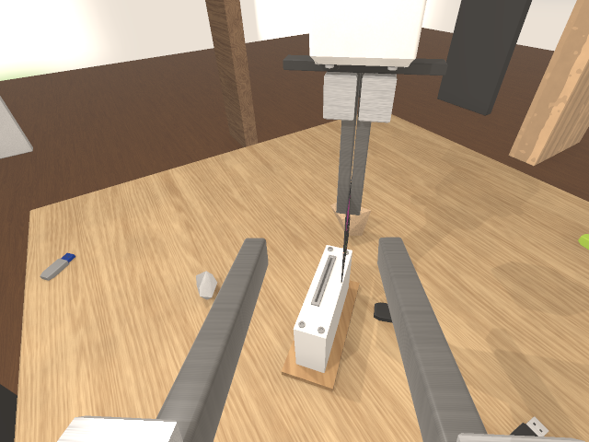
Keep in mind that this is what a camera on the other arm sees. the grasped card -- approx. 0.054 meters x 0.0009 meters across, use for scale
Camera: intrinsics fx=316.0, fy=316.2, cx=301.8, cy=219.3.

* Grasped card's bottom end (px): (344, 258)
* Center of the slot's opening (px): (324, 277)
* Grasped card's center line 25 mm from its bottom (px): (346, 242)
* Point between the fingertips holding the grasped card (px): (348, 209)
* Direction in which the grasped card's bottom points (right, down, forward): [0.05, 0.69, 0.72]
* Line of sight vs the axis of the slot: 39°
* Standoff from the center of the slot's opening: 9.3 mm
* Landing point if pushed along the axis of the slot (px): (344, 265)
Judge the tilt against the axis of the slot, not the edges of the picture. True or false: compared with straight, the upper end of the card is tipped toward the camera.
True
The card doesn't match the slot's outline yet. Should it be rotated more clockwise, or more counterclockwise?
It should be rotated more clockwise.
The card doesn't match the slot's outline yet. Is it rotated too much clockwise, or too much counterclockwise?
It's rotated too much counterclockwise.
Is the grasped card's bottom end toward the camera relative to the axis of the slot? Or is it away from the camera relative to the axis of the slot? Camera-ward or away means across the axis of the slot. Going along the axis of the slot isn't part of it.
Away
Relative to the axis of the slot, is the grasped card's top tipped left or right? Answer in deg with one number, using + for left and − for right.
1
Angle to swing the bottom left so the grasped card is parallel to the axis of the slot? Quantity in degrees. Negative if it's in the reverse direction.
1
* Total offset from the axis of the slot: 25.0 mm
